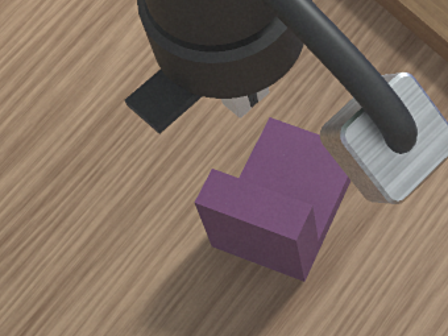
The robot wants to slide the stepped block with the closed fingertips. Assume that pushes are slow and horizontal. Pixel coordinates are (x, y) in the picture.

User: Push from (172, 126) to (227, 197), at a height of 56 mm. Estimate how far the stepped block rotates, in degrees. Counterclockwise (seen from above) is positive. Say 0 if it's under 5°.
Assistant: 21

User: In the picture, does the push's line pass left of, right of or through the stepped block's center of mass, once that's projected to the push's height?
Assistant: Left of it

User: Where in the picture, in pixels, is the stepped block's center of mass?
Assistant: (273, 209)

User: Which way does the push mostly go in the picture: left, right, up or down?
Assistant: down
